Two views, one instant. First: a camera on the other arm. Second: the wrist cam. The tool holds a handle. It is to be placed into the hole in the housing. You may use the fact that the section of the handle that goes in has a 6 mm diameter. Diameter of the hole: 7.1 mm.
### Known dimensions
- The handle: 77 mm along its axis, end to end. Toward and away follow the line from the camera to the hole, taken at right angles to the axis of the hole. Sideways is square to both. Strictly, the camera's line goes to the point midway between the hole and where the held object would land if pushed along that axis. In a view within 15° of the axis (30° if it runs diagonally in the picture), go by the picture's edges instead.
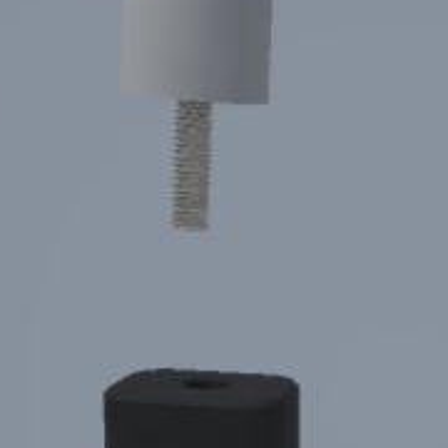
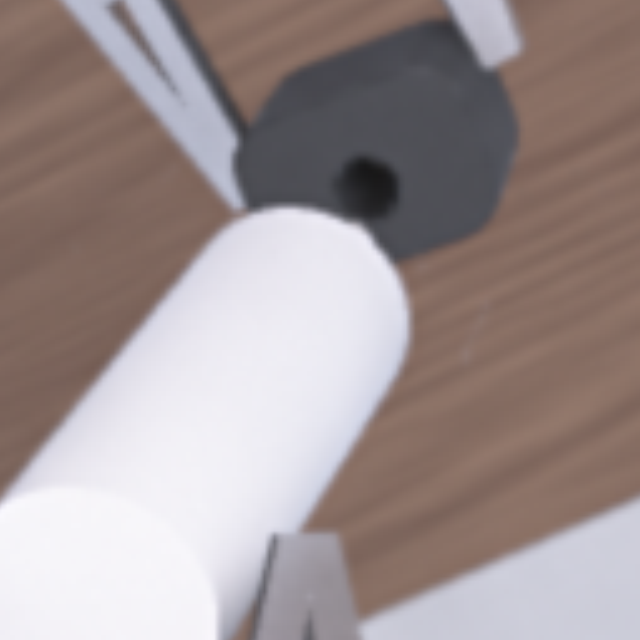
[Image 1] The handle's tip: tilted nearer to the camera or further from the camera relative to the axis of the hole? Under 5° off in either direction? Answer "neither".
neither
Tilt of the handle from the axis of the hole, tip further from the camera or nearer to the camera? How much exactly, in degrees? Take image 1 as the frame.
further, 2.7°
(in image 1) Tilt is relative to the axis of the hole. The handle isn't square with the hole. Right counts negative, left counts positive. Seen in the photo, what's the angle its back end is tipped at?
-3.4°
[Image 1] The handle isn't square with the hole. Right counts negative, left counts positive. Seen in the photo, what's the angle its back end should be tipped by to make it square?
3.4°
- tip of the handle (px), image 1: (189, 227)
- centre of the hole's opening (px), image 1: (207, 383)
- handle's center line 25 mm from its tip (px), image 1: (196, 52)
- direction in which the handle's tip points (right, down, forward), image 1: [-0.09, 0.96, 0.27]
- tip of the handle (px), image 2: (346, 249)
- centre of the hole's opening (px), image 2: (366, 190)
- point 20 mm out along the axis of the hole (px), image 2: (335, 252)
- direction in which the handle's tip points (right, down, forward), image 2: [0.18, -0.37, 0.91]
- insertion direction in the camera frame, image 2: [0.10, -0.37, 0.92]
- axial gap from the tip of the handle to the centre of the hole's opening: 24 mm
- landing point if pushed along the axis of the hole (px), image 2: (381, 176)
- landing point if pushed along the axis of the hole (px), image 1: (191, 383)
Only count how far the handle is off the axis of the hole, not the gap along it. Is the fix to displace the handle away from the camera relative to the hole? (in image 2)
Yes
